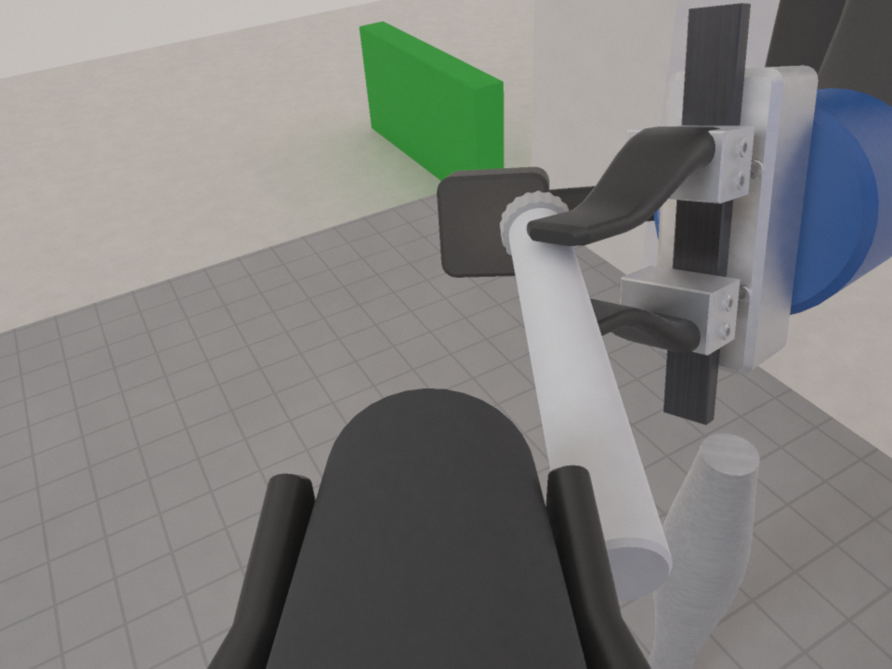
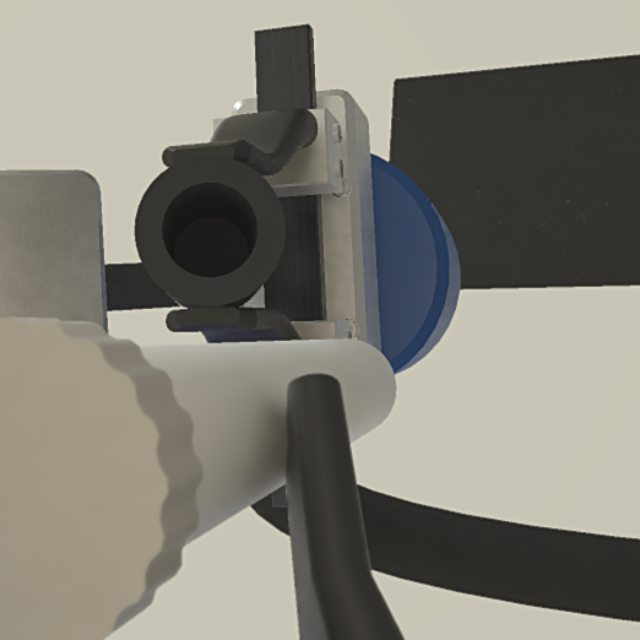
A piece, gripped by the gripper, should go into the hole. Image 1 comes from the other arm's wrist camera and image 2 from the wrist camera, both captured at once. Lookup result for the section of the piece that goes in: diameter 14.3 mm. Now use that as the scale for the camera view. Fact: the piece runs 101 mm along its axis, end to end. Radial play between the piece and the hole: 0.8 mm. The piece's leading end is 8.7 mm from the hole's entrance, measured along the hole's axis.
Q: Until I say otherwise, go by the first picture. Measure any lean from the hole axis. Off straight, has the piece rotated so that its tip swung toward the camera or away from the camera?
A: Away from the camera
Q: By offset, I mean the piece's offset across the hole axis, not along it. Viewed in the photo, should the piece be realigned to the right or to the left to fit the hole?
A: Left
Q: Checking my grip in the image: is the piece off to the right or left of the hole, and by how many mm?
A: Right, 21.5 mm
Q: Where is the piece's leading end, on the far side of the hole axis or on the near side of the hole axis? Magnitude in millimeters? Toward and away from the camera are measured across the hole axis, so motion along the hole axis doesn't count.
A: 24.8 mm to the far side
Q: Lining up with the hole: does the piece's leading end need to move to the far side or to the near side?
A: Near side
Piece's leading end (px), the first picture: (622, 575)
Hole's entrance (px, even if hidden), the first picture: (430, 485)
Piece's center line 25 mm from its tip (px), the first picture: (589, 444)
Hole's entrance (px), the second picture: (209, 229)
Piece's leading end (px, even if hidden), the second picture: (349, 386)
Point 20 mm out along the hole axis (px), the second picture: (208, 213)
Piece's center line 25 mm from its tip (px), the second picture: (314, 396)
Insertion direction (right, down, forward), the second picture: [0.03, 0.16, 0.99]
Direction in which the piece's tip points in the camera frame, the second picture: [0.34, 0.14, 0.93]
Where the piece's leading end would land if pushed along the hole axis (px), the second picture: (342, 383)
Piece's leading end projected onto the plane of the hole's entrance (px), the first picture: (638, 619)
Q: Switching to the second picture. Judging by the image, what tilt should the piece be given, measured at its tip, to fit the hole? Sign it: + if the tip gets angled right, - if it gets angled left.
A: -18°
